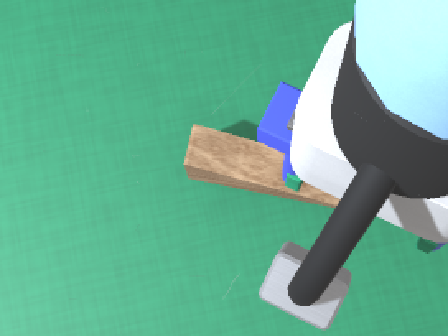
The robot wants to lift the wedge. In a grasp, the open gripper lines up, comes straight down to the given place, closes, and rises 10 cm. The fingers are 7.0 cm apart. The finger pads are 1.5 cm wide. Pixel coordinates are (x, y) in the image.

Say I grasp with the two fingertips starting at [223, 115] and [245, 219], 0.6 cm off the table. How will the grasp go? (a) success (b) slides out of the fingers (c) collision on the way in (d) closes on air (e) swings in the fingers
a
